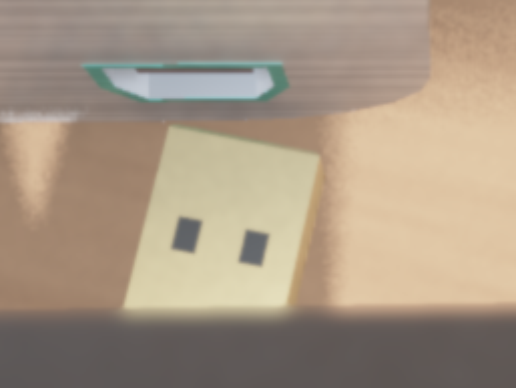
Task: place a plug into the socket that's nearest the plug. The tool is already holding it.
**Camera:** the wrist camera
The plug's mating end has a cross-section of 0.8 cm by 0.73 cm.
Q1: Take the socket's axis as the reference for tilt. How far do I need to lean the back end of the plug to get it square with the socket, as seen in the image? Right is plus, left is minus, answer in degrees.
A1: 13°
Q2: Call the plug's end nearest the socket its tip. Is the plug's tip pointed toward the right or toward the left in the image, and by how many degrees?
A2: Toward the right, 13°
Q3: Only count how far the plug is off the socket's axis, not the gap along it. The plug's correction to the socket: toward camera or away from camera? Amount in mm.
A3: Away from camera, 2.6 mm.
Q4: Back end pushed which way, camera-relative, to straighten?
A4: Away from the camera.
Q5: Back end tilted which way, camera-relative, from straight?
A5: Toward the camera.
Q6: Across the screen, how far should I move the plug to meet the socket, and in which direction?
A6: 3.2 mm to the left
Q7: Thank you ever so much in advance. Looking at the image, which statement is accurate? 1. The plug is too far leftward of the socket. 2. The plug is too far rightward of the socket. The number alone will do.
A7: 2
